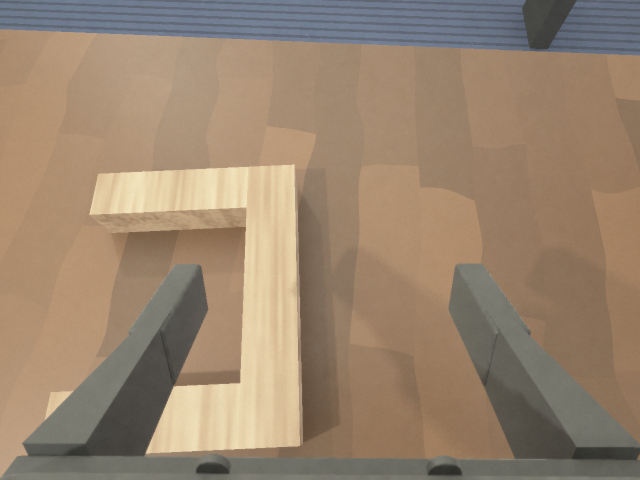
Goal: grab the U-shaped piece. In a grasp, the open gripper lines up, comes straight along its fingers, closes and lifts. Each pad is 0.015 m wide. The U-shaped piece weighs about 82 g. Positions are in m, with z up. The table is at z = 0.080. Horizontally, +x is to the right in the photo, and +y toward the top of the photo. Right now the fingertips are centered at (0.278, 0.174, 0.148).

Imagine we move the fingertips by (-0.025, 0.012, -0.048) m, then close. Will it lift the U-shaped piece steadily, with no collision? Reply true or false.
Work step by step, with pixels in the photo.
Open fingertips: (183, 293) and (359, 293)
Their height above the table: 0.020 m
Way in: clear.
The fingers overlap it by 0.010 m from their tips.
Width at the pads: 0.023 m
Once gripped, the pads press on it head-on.
Weight: about 82 g
Center of mass: (215, 295)
The pads can hold that.
Answer: true
